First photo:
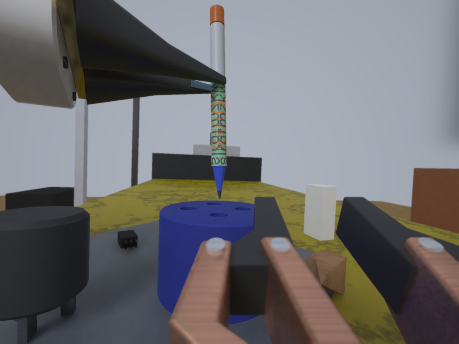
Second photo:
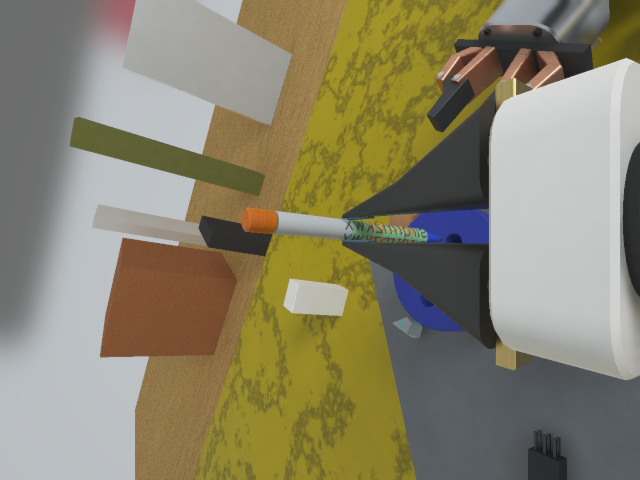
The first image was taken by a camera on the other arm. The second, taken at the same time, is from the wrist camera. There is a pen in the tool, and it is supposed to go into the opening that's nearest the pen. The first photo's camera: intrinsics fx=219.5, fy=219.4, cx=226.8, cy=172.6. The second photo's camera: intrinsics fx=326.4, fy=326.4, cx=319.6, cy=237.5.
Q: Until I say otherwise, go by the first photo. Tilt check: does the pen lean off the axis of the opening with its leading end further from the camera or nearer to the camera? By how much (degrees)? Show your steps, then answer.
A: If it were straight, the pen would be seen about 81° from end-on
It's seen about 87° from end-on
Its rear end leans 87 - 81 = 6° further from the camera, so its leading end points nearer to the camera
So: nearer, 6°
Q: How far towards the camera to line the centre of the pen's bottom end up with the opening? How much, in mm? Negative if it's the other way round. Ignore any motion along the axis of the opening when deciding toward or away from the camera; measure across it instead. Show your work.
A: The first photo: leading end at (219, 198), opening at (219, 214)
The second photo: leading end at (443, 239), opening at (453, 242)
Let g be the gap along the axis, d the offset away from the first photo's camera, and s the offset to the right in the first photo
s ≈ 0.0 mm
In the first photo it looks 10.6 mm out along the axis: 0.98 g + 0.22 d = 10.6
In the second photo it looks 0.1 mm across the axis (down is positive): 0.97 d - 0.25 s = 0.1
Solving: g = 10.8 mm, d = 0.1 mm
So: +0.1
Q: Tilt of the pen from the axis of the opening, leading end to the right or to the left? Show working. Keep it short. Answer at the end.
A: Leading end at (219, 198)
50 mm back along its center line: (218, 125)
If it were straight, that would be at (222, 123)
The difference has a component of 3.8 px to the left
At about 1.49 px/mm, that's 3.8 / 1.49 = 2.6 mm
Its rear end leans asin(2.6 / 50) = 3° that way, so its leading end points to the right
So: right
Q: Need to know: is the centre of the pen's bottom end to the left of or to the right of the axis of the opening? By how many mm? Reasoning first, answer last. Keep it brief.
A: Leading end at (219, 198), opening at (219, 214)
Gap along the axis ≈ 10.8 mm
Pushed straight in, it lands at (218, 214)
Its miss has a component of 0.0 px to the left
Scale that way ≈ 1.49 px/mm
Offset = 0.0 / 1.49 = 0.0 mm
So: 0.0 mm
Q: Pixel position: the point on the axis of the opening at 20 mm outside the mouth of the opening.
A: (220, 185)
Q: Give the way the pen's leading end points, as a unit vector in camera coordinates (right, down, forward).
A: [0.02, 1.00, -0.06]
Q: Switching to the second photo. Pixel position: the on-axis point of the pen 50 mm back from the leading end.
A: (387, 234)
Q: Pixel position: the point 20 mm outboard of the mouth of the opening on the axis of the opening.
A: (434, 237)
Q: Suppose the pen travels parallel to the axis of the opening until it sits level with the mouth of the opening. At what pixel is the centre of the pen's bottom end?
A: (453, 242)
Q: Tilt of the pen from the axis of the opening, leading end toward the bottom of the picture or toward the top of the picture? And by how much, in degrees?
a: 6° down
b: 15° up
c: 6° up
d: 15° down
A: c
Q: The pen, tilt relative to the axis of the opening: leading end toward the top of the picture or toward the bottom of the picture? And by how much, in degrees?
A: up, 6°
